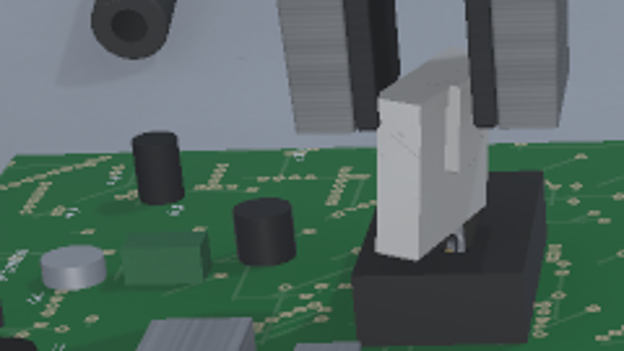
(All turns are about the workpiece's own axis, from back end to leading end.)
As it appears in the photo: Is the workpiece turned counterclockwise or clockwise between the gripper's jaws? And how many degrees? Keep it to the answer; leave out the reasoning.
Clockwise, 18°

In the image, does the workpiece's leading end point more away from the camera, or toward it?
Away

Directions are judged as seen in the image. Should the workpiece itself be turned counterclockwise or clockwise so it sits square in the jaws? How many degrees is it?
Counterclockwise, 18°

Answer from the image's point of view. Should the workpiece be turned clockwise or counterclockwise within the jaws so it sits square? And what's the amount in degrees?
Counterclockwise, 18°

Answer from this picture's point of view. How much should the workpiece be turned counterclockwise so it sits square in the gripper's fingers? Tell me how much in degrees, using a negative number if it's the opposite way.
18
